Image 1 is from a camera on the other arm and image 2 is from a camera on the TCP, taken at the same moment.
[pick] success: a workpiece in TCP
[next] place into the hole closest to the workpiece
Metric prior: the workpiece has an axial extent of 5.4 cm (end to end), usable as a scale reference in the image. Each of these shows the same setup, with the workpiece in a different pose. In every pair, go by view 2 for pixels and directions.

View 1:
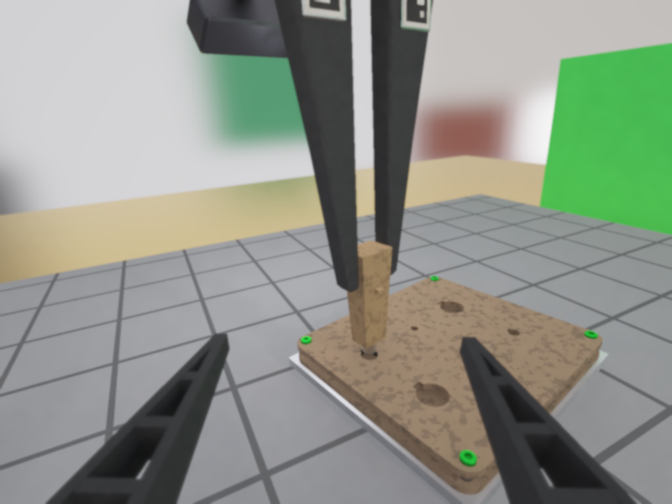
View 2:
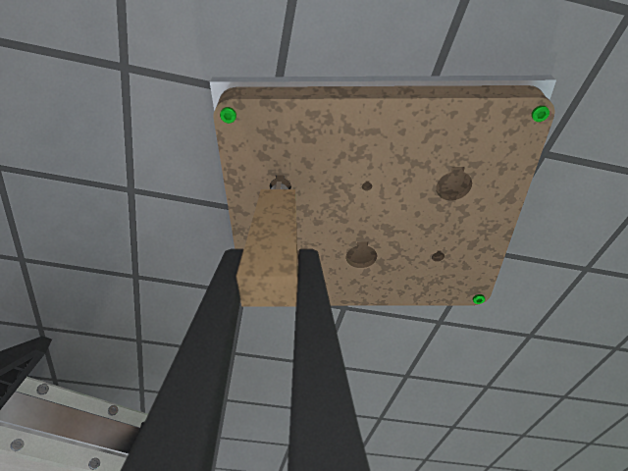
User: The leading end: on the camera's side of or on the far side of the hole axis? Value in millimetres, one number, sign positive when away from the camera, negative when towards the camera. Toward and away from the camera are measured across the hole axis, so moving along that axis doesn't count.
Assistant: 0
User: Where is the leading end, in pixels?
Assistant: (280, 188)
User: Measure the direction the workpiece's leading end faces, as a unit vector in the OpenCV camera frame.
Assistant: [0.01, -0.65, 0.76]

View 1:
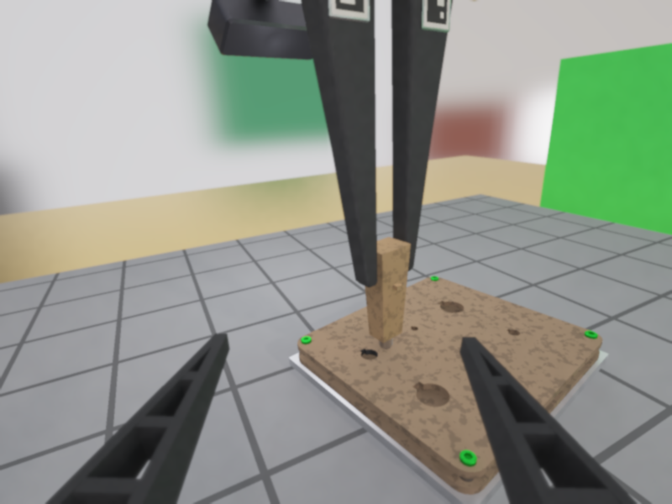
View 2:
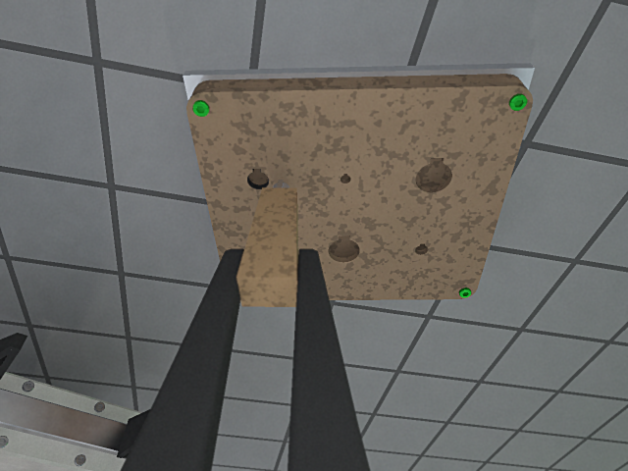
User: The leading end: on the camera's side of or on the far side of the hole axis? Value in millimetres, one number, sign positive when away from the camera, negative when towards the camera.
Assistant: 0
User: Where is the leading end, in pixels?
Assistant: (281, 187)
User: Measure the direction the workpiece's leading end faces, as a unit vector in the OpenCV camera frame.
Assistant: [0.02, -0.67, 0.74]

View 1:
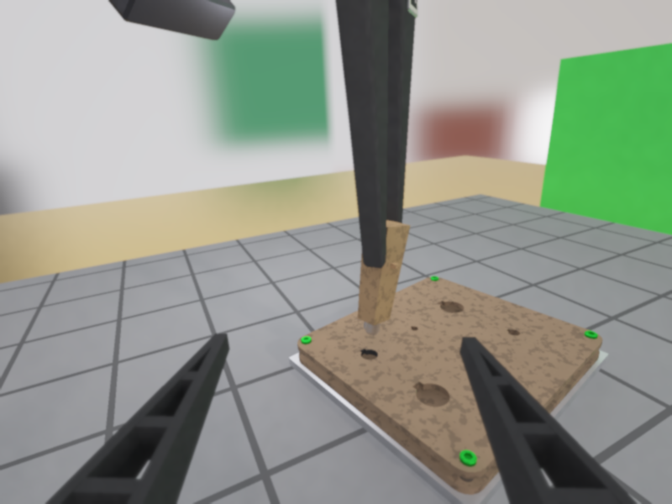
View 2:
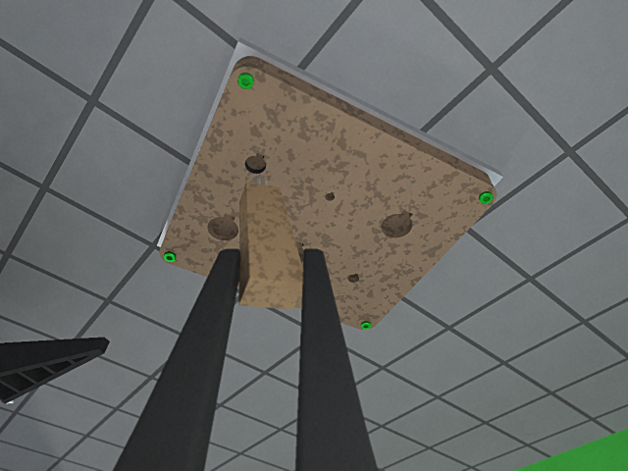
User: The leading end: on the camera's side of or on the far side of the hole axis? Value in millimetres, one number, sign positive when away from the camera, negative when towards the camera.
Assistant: 0
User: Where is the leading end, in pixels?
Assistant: (258, 182)
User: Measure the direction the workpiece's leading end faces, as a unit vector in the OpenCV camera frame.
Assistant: [-0.16, -0.71, 0.68]
